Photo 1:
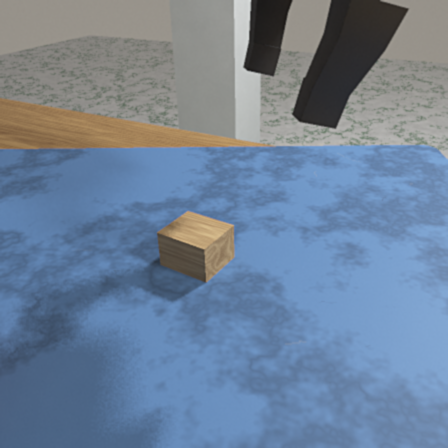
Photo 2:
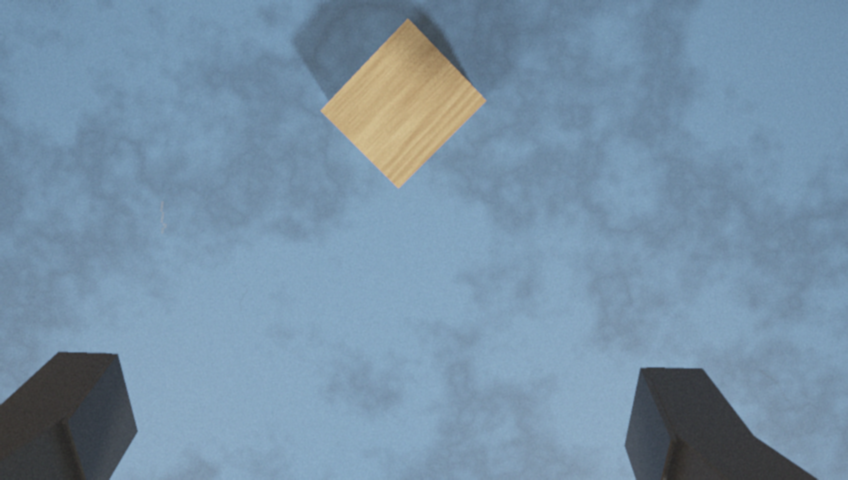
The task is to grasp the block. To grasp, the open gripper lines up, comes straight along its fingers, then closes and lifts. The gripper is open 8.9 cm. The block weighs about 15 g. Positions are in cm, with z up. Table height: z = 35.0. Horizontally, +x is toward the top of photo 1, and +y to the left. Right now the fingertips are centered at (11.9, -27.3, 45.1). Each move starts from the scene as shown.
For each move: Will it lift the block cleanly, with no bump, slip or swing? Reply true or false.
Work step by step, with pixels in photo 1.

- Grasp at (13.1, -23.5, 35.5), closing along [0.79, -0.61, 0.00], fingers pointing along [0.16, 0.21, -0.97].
Open fingertips: (170, 267) and (254, 208)
Their height above the table: 0.5 cm
Way in: clear.
The fingers overlap it by 2.2 cm from their tips.
Width at the pads: 3.0 cm
Once gripped, the pads press on it head-on.
Weight: about 15 g
Center of mass: (196, 245)
The pads can hold that.
Answer: true

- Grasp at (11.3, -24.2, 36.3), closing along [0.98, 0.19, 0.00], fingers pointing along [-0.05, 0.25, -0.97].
Open fingertips: (214, 206) and (242, 282)
Their height above the table: 1.3 cm
Way in: clear.
The fingers overlap it by 1.1 cm from their tips.
They meet a corner or a slope.
That's too steep for friction to hold.
Answer: false

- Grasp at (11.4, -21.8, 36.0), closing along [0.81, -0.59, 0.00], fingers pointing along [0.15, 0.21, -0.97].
Open fingertips: (138, 279) and (230, 214)
Their height above the table: 1.0 cm
Way in: clear.
The fingers overlap it by 1.6 cm from their tips.
Width at the pads: 3.0 cm
Once gripped, the pads press on it head-on.
Weight: about 15 g
Center of mass: (196, 245)
The pads can hold that.
Answer: true

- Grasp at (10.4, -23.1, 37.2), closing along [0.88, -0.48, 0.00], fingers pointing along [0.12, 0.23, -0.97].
Open fingertips: (165, 275) and (242, 203)
Their height above the table: 2.2 cm
Way in: clear.
The fingers overlap it by 0.4 cm from their tips.
Width at the pads: 3.1 cm
Once gripped, the pads press on it about 10° from head-on.
Weight: about 15 g
Center of mass: (196, 245)
The pads can hold that.
Answer: true

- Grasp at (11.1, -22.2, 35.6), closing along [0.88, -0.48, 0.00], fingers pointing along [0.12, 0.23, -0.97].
Open fingertips: (152, 290) and (228, 218)
Their height above the table: 0.6 cm
Way in: clear.
The fingers overlap it by 2.0 cm from their tips.
Width at the pads: 3.1 cm
Once gripped, the pads press on it head-on.
Weight: about 15 g
Center of mass: (196, 245)
The pads can hold that.
Answer: true

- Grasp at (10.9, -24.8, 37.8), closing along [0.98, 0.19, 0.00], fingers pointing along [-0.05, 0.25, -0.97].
Open fingertips: (222, 189) and (254, 263)
Their height above the table: 2.8 cm
Way in: clear.
Between the pads: nothing. They close 0.4 cm short of it.
Answer: false
